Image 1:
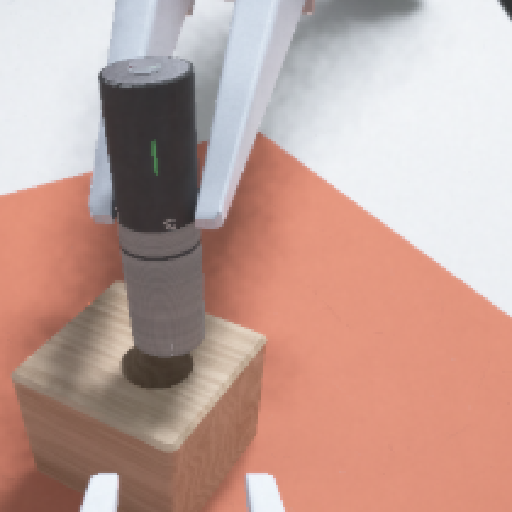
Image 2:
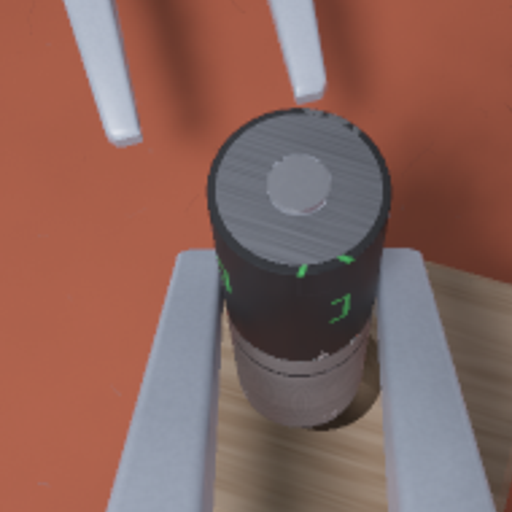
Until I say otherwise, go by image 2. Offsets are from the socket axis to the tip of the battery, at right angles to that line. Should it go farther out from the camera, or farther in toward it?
Farther out from the camera, 2 mm.
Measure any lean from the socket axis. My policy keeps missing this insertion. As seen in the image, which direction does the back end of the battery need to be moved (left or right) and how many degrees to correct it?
Left, 3 degrees
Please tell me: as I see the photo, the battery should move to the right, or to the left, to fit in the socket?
To the right
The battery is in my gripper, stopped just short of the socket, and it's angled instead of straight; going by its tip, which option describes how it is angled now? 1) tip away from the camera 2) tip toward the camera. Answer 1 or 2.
1
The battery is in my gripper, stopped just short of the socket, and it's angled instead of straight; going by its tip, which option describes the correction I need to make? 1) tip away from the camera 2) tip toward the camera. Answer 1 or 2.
2
